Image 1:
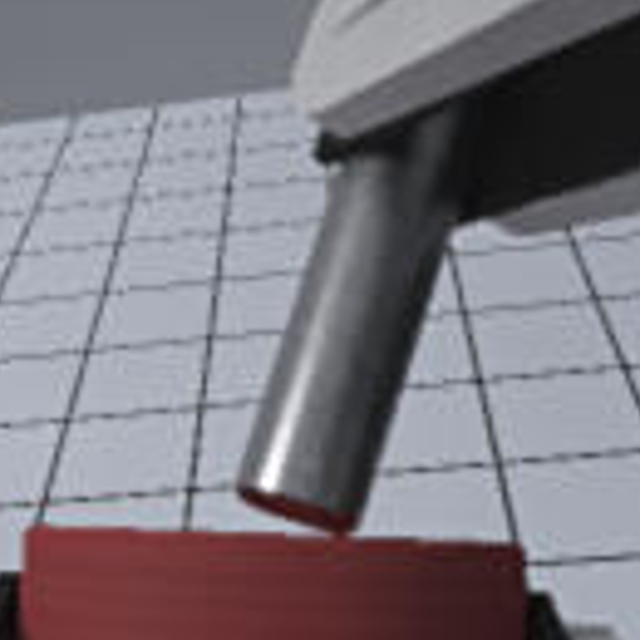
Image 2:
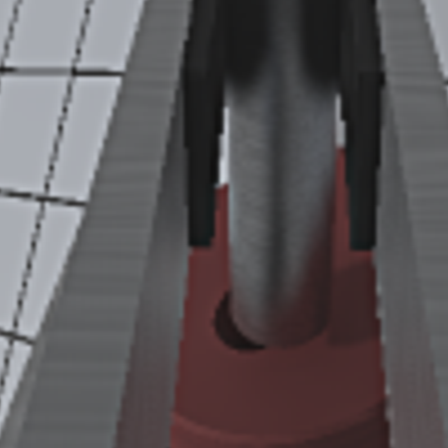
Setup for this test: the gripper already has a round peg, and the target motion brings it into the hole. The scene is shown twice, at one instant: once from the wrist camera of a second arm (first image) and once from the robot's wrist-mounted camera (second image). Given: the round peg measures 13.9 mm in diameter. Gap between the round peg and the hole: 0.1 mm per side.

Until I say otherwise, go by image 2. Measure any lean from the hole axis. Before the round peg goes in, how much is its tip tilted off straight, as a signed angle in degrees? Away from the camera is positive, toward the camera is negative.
+6.4°
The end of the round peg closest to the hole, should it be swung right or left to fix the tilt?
It should be swung right.
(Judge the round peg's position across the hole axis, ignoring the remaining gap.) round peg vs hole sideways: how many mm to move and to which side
2 mm, left
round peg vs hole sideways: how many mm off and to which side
2 mm, right
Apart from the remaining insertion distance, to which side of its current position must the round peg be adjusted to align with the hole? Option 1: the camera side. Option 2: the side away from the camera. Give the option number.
2
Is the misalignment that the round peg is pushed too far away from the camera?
No
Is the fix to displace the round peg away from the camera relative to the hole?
Yes
